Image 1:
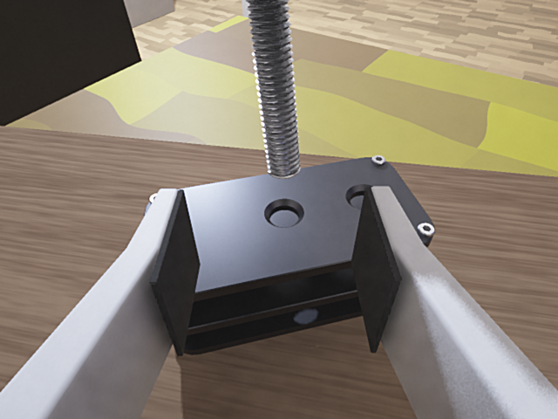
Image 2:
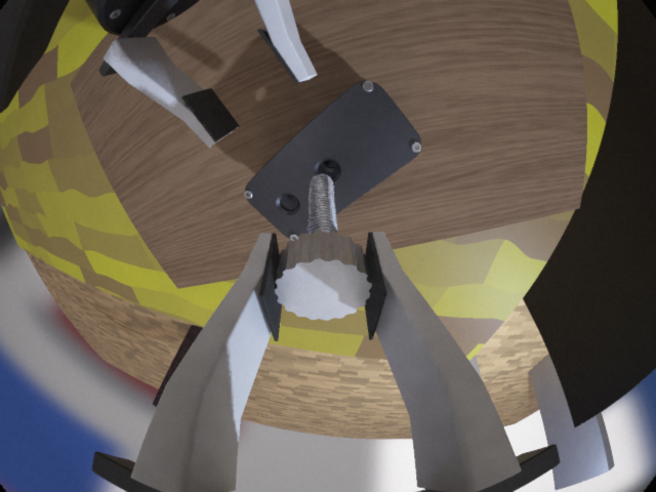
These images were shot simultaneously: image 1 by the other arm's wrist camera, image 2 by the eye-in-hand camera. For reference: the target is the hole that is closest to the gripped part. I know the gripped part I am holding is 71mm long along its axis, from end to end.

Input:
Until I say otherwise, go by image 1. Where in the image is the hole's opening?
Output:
(284, 212)
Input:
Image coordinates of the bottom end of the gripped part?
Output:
(284, 170)
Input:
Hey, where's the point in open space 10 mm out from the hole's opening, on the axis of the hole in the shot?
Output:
(283, 194)
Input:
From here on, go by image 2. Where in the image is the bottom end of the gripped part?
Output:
(321, 183)
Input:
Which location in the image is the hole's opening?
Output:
(327, 171)
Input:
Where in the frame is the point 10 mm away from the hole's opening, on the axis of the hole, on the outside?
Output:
(325, 176)
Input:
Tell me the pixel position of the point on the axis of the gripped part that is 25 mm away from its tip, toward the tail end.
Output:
(321, 209)
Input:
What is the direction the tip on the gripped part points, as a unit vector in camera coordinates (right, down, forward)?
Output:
[-0.02, -0.66, 0.75]
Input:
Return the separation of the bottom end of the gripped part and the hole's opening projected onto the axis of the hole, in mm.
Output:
22
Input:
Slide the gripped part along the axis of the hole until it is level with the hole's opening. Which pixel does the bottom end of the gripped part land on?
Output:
(326, 170)
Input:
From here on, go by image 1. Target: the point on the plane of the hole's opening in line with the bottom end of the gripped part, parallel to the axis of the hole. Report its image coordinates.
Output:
(285, 213)
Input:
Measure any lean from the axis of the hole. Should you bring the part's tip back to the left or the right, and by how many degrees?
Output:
The left, 3.5°
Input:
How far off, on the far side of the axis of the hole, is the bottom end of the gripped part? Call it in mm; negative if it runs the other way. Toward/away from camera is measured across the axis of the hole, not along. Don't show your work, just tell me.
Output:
-1
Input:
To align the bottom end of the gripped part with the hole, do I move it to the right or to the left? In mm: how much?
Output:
1 mm left
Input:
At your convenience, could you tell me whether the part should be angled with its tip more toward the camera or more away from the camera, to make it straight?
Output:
Away
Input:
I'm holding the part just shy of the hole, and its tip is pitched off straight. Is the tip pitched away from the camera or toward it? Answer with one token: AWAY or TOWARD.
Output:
TOWARD
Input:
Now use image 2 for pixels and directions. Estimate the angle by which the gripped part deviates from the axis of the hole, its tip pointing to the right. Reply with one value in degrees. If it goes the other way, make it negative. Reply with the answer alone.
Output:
-8.5
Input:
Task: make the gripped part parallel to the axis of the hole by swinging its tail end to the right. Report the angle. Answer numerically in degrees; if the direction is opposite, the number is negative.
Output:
-8.5
